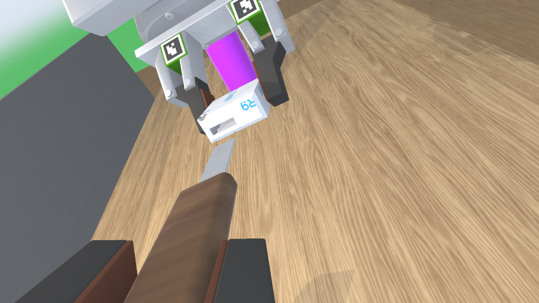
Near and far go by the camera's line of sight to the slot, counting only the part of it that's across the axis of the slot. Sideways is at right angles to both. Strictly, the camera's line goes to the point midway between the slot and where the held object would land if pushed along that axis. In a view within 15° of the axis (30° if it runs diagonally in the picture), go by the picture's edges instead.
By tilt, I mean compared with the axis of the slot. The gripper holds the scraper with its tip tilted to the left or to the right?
The tip is tilted to the left.
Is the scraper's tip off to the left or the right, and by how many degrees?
The left, 2.7°
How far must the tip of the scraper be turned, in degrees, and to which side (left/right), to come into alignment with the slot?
2.7 degrees, right
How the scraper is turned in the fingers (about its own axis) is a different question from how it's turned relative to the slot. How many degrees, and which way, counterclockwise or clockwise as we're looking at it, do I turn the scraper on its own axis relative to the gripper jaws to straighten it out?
26.4 degrees clockwise
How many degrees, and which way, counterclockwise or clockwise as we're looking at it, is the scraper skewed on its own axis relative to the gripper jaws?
26.4 degrees counterclockwise
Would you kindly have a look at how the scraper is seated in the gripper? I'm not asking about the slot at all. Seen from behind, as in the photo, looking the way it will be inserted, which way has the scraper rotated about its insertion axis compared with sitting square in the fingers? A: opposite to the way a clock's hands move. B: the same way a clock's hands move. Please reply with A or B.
A
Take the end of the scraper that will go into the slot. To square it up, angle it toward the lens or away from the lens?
Toward the lens
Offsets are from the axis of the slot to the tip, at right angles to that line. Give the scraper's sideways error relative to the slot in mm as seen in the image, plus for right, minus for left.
+4.7 mm
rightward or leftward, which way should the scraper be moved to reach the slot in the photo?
leftward
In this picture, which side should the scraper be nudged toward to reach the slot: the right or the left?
It should be nudged toward the left.
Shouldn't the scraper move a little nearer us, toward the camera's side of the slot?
Yes
